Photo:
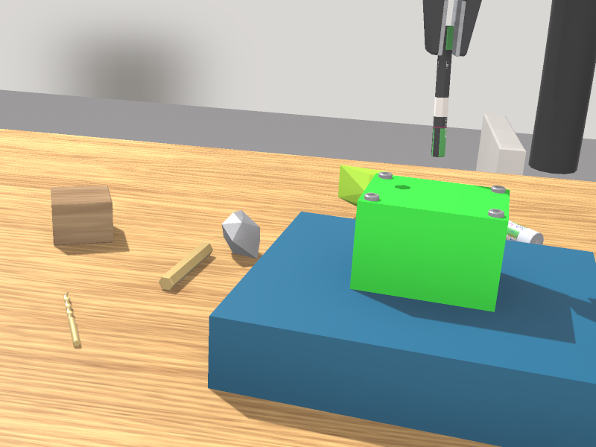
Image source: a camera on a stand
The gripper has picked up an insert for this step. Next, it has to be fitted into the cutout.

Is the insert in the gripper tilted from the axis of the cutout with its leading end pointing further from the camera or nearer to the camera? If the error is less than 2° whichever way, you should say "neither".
nearer
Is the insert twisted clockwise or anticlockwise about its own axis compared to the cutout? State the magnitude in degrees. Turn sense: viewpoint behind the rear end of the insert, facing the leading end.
Unclear from this view: probably between 6° clockwise and 27° anticlockwise. I'd look again from closer, or from another side.
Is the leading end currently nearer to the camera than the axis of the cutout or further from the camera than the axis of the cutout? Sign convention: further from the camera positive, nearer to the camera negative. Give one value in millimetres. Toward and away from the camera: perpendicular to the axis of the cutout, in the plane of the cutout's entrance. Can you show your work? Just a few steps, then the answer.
Leading end at (437, 156), cutout at (402, 187)
Gap along the axis ≈ 9.4 mm
Pushed straight in, it lands at (435, 174)
Its miss has a component of 16.2 px further from the camera
Scale that way ≈ 0.54 px/mm
Offset = 16.2 / 0.54 = 30.0 mm
So: 30.0
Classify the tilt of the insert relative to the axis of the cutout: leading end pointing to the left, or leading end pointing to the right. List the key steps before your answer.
Leading end at (437, 156)
50 mm back along its center line: (444, 55)
If it were straight, that would be at (449, 56)
The difference has a component of 5.0 px to the left
At about 2.07 px/mm, that's 5.0 / 2.07 = 2.4 mm
Its rear end leans asin(2.4 / 50) = 3° that way, so its leading end points to the right
So: right
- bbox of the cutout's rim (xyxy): [394, 184, 410, 189]
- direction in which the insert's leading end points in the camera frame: [-0.03, 0.97, 0.23]
